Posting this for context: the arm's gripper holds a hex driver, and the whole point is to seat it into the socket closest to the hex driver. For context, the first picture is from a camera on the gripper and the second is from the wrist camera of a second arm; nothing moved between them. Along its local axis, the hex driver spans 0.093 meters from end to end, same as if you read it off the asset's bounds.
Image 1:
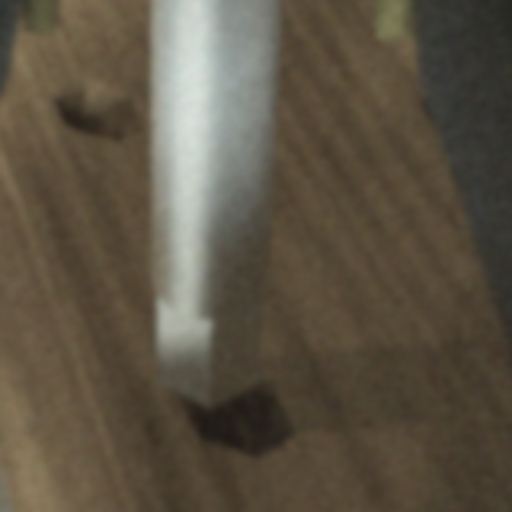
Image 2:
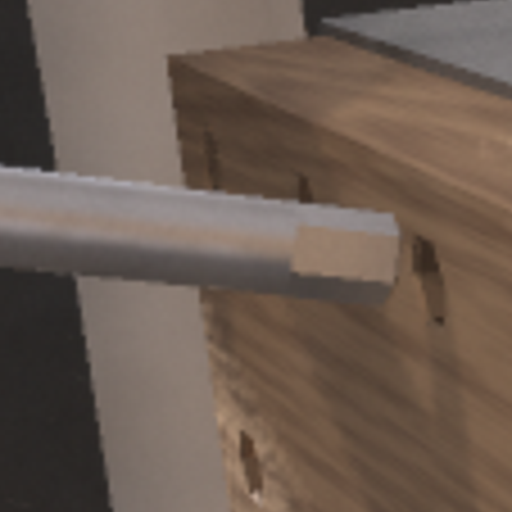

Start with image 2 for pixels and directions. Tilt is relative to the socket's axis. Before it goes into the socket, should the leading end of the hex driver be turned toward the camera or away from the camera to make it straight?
away
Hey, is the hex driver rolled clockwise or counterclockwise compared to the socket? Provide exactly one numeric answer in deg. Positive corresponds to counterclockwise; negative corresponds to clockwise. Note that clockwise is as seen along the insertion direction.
-18
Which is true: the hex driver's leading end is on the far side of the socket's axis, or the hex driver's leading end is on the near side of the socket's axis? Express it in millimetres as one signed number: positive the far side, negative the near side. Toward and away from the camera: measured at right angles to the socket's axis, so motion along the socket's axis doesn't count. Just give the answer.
-2.0
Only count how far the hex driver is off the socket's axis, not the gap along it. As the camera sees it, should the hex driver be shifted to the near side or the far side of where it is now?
the far side
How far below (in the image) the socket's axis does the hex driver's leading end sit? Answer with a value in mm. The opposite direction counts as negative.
-2.8
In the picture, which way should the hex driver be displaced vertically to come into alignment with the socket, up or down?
Down
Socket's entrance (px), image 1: [242, 411]
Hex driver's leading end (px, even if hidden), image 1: [209, 364]
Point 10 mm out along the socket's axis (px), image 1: [273, 307]
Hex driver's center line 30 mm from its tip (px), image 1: [215, 70]
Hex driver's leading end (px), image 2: [393, 261]
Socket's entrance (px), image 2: [428, 284]
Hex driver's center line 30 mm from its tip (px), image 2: [56, 222]
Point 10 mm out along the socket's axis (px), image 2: [325, 303]
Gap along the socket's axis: 3.6 mm
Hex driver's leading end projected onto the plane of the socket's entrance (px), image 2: [429, 254]
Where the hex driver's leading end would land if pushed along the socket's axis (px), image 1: [198, 401]
